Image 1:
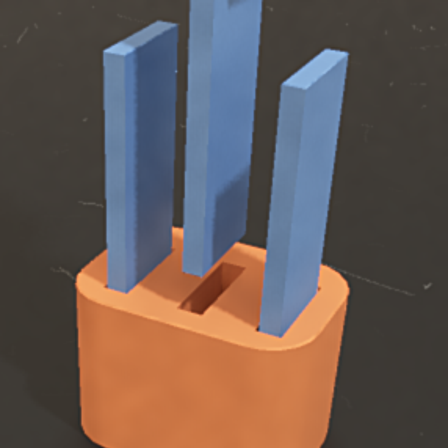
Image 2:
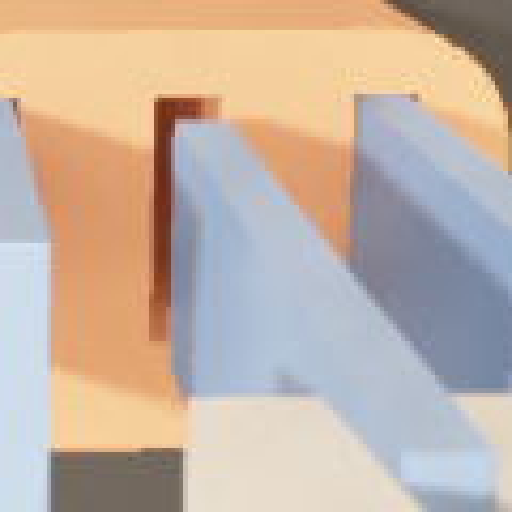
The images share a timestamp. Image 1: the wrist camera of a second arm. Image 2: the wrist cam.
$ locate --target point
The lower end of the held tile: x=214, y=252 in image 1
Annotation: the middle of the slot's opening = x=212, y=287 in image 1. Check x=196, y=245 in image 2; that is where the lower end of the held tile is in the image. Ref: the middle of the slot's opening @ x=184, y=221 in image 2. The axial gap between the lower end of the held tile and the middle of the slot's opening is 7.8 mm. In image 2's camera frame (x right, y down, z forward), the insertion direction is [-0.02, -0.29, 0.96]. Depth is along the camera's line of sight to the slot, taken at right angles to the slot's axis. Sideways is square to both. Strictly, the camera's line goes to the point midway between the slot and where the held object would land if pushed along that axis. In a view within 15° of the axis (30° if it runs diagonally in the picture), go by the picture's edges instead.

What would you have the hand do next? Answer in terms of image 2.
It's lined up and straight, so push it straight in.
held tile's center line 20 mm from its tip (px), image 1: x=219, y=156
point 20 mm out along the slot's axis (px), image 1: x=217, y=195
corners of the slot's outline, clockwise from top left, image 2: x=154, y=95, x=221, y=94, x=213, y=343, x=149, y=344
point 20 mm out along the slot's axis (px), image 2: x=218, y=284
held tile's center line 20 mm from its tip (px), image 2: x=235, y=312
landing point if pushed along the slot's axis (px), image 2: x=184, y=222
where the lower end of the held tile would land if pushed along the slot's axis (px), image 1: x=212, y=287
